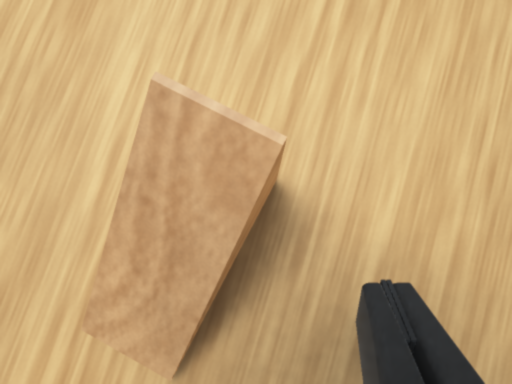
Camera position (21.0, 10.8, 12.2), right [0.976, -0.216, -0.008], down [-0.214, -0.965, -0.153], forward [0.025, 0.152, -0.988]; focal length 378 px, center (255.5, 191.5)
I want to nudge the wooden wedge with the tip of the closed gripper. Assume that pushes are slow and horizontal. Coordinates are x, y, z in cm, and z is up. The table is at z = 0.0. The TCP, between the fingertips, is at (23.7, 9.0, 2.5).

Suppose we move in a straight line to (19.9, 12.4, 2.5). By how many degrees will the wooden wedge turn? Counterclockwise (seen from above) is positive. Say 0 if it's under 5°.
23
